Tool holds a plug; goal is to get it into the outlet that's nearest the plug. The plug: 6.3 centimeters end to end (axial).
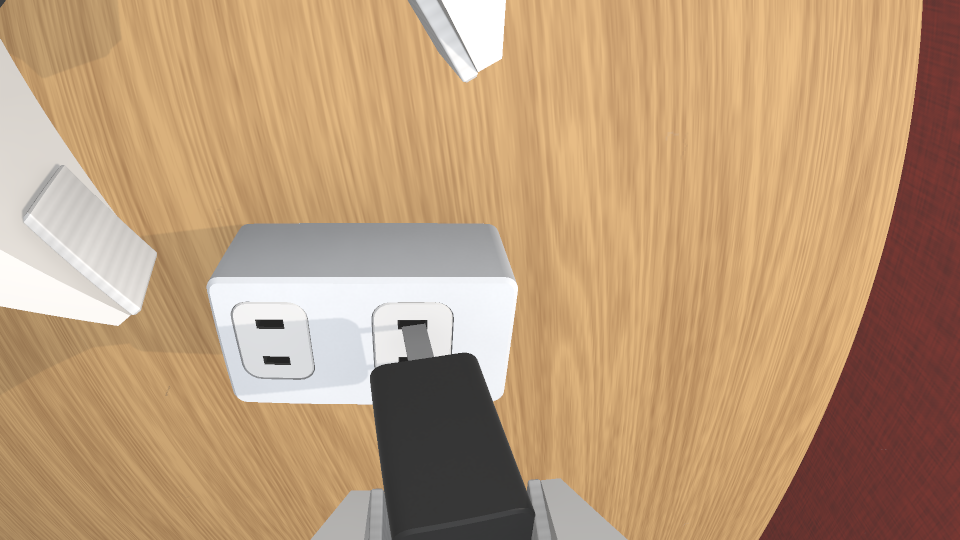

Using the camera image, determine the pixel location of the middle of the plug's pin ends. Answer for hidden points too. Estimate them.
[415, 345]
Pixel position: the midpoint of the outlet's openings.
[412, 343]
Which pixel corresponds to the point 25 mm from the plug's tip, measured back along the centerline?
[430, 411]
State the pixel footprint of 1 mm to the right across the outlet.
3.7
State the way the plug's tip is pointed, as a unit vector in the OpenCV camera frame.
[-0.24, -0.50, 0.83]
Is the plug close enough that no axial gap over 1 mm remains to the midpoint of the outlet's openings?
yes
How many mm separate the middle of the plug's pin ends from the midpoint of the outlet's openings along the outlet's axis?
0.5 mm
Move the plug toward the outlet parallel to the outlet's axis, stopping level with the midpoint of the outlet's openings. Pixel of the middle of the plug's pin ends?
[415, 344]
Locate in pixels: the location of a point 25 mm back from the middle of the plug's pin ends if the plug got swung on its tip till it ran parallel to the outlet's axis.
[418, 411]
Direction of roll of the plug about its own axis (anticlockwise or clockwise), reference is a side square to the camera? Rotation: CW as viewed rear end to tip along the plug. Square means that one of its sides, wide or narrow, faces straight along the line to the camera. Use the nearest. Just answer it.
clockwise
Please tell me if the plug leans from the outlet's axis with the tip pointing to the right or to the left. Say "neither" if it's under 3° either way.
left
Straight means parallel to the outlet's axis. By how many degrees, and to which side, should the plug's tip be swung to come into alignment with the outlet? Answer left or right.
7 degrees, right
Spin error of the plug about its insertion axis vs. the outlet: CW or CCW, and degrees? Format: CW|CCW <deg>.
CCW 5
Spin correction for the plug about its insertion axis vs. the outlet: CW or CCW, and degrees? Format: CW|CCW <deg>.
CW 5
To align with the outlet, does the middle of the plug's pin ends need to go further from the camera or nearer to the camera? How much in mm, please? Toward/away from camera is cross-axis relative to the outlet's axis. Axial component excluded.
0.2 mm nearer
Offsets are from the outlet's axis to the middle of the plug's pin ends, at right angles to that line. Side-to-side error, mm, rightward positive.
0.7 mm
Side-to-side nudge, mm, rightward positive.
-0.7 mm
